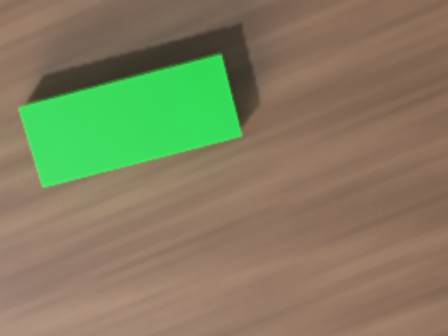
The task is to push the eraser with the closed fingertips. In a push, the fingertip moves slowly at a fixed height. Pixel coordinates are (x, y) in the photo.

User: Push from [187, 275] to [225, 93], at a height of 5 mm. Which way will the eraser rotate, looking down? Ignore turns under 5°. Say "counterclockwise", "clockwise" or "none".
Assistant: counterclockwise
